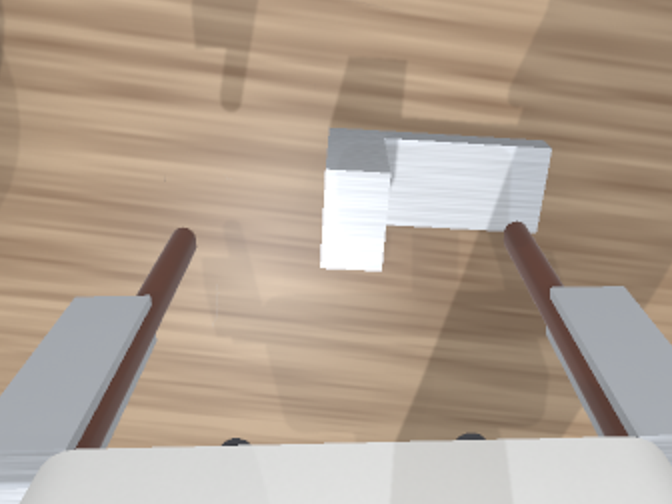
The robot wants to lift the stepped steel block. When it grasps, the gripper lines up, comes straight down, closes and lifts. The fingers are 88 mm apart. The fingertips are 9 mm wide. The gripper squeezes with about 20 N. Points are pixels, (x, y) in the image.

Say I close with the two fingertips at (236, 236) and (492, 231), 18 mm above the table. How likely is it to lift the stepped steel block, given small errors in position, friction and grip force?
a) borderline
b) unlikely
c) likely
a
